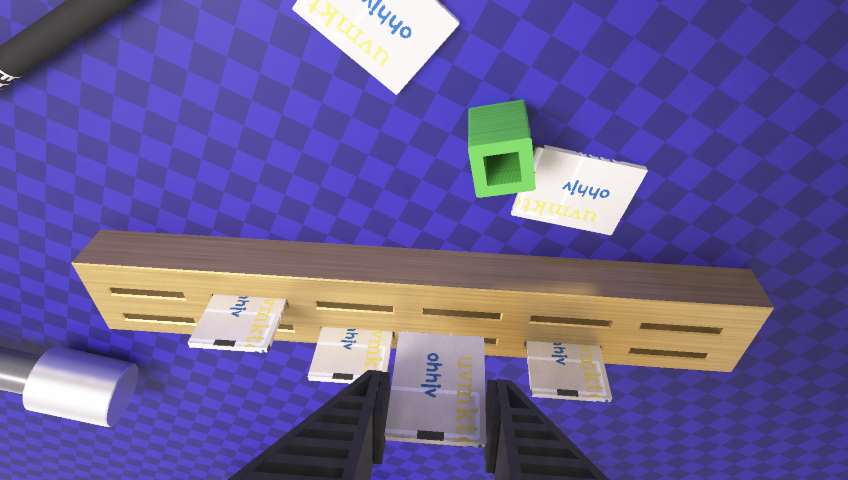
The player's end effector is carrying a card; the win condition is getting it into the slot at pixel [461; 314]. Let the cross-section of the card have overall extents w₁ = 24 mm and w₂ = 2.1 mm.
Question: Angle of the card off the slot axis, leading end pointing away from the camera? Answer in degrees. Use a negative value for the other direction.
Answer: 0

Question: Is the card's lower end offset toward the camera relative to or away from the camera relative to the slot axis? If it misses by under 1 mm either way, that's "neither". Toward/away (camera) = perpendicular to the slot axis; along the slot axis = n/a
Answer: Toward

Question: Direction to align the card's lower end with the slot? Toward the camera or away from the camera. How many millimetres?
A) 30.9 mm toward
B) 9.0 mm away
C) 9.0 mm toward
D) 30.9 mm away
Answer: B

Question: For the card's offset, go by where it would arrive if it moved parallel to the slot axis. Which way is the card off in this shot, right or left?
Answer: It's off to the left.
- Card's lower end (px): [441, 335]
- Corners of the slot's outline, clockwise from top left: [422, 309], [501, 314], [499, 320], [422, 315]
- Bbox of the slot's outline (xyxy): [422, 309, 501, 320]
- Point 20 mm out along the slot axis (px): [460, 366]
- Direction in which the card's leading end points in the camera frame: [0.07, -0.64, 0.76]
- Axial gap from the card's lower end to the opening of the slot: 16.4 mm
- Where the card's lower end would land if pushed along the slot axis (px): [443, 294]
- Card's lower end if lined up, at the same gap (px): [460, 356]
